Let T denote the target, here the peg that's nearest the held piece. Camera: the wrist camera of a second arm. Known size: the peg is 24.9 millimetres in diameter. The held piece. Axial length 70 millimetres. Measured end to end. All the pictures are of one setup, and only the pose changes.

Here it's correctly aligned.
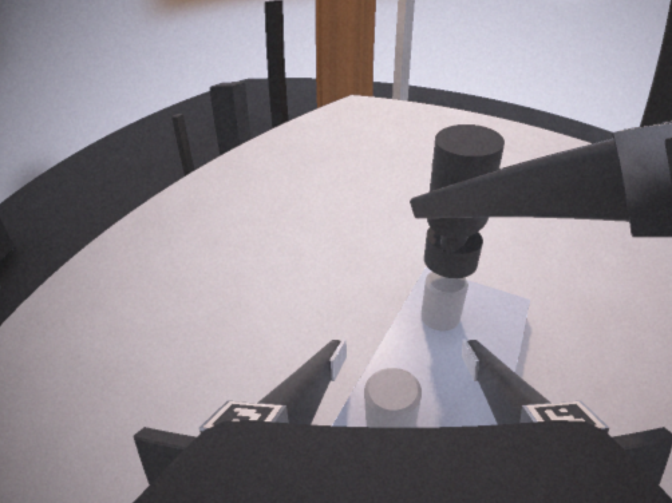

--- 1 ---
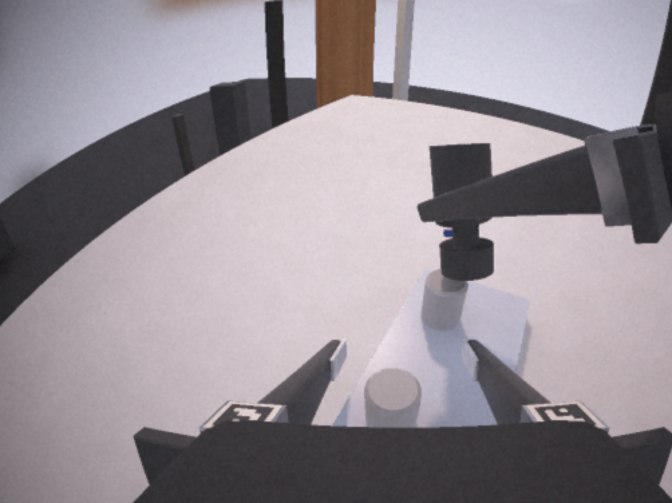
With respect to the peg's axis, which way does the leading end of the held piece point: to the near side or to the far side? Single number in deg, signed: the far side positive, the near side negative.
-17

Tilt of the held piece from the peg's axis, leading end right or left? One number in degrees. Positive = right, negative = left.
13

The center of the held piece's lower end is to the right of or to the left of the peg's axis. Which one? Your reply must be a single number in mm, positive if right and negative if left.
10.1
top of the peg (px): [447, 279]
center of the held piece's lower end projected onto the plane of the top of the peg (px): [465, 280]
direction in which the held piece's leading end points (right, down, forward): [0.09, 0.91, 0.40]

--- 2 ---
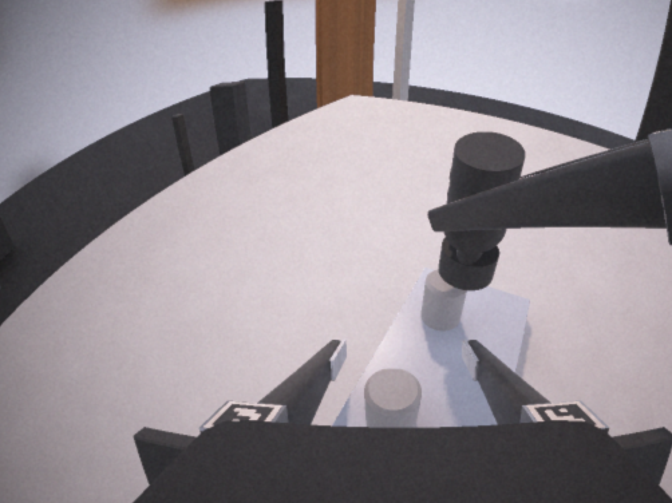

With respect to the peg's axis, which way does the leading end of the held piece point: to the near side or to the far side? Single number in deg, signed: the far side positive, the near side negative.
2

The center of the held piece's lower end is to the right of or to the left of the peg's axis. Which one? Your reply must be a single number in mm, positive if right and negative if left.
9.0
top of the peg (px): [447, 279]
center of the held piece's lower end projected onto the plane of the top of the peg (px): [461, 289]
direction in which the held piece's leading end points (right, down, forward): [-0.06, 0.70, 0.71]

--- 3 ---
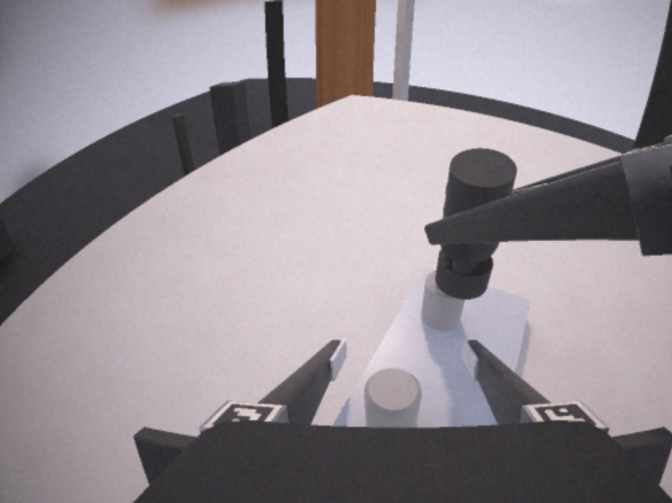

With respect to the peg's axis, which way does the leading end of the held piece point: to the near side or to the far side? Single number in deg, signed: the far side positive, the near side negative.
0

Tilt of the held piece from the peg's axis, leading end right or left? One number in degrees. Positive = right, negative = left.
0

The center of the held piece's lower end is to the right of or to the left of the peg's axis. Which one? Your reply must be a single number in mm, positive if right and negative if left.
7.9
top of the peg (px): [447, 279]
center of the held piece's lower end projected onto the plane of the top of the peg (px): [460, 285]
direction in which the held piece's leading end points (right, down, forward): [-0.06, 0.72, 0.69]

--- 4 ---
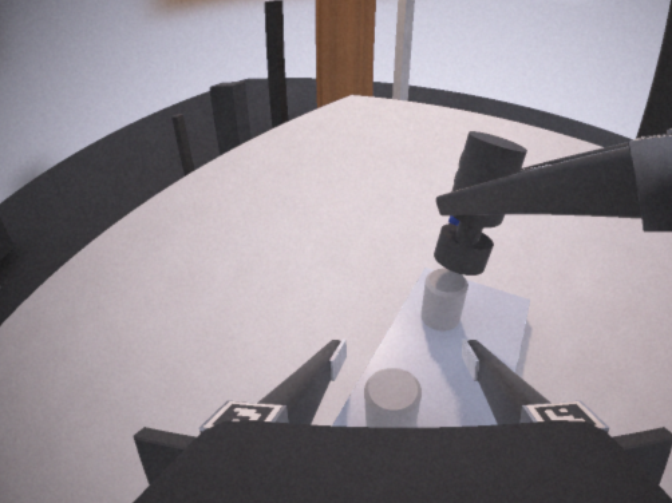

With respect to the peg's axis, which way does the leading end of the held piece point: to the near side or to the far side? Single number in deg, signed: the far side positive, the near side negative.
-11

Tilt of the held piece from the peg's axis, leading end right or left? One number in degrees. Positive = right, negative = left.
-7

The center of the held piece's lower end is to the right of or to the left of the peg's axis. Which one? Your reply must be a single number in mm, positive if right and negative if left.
4.6
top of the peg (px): [447, 279]
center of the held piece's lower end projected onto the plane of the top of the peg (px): [456, 276]
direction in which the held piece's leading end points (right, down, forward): [-0.22, 0.81, 0.55]

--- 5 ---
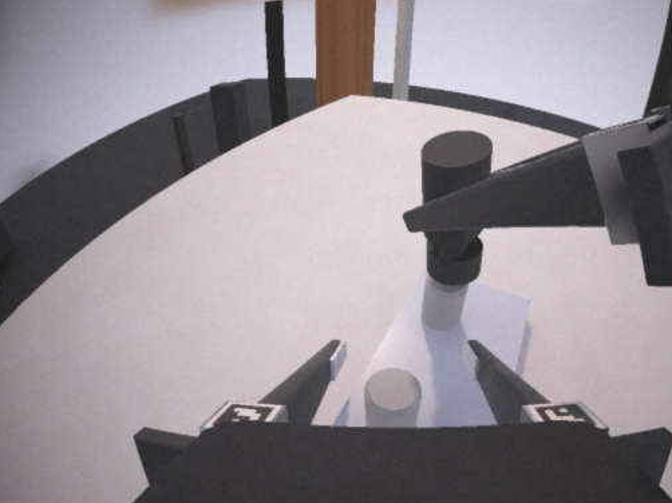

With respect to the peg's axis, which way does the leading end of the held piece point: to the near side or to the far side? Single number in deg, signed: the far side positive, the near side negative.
2

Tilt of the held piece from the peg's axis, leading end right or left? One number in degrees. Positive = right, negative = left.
6

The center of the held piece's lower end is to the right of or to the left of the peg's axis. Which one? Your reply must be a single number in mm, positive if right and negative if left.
2.2
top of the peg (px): [447, 279]
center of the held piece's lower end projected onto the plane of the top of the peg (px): [450, 282]
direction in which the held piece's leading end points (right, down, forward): [0.05, 0.72, 0.69]

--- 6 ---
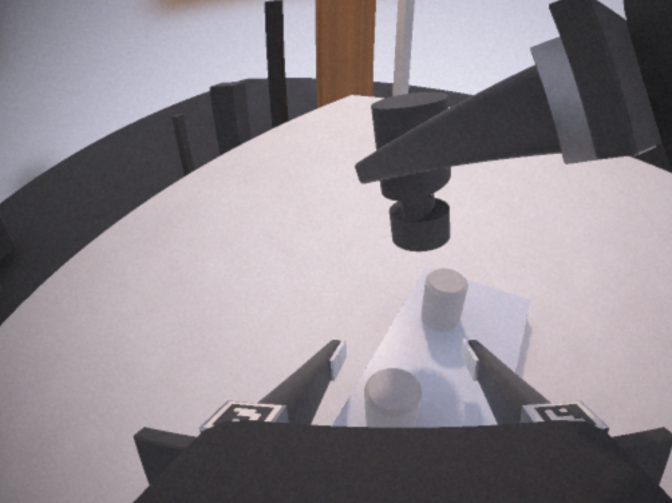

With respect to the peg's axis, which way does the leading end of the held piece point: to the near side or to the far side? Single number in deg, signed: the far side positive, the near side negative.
-3

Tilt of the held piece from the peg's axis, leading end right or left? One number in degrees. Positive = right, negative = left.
9

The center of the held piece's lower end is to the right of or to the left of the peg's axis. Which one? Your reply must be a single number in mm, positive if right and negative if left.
-17.2
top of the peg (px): [447, 279]
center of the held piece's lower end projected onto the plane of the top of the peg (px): [416, 279]
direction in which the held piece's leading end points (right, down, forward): [0.08, 0.78, 0.62]
